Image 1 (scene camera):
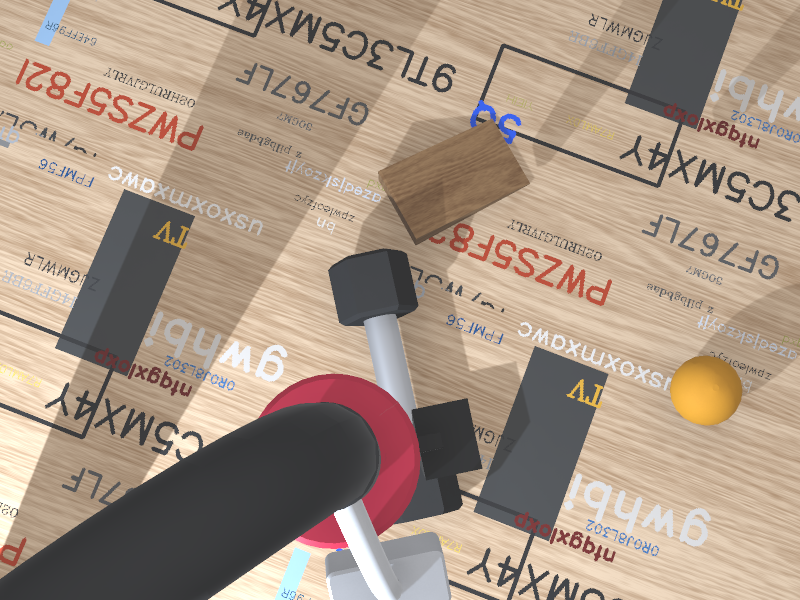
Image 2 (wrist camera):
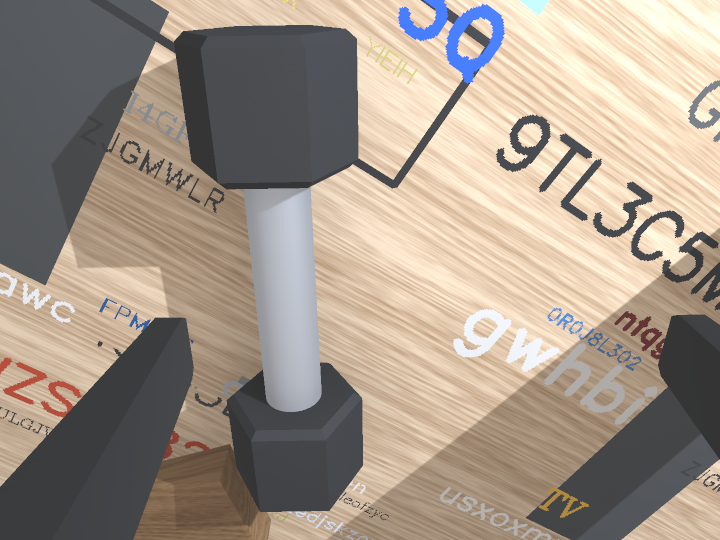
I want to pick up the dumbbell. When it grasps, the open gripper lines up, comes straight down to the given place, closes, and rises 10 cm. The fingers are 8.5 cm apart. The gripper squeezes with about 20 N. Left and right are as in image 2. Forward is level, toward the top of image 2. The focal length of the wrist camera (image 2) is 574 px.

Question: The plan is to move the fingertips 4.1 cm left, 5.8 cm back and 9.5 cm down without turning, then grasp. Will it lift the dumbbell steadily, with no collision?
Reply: No

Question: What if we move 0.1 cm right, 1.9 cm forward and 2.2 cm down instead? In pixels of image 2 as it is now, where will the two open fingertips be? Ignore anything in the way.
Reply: (212, 198) and (640, 196)

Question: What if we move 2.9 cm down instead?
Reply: (222, 271) and (602, 269)
